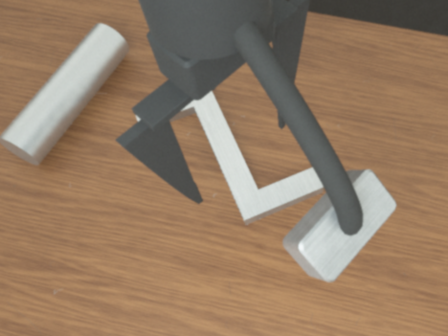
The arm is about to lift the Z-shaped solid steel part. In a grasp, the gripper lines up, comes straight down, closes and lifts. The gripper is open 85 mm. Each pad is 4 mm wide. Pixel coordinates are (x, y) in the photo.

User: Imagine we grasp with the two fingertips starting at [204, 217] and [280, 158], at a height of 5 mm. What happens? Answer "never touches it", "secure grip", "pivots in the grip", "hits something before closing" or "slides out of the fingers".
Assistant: pivots in the grip
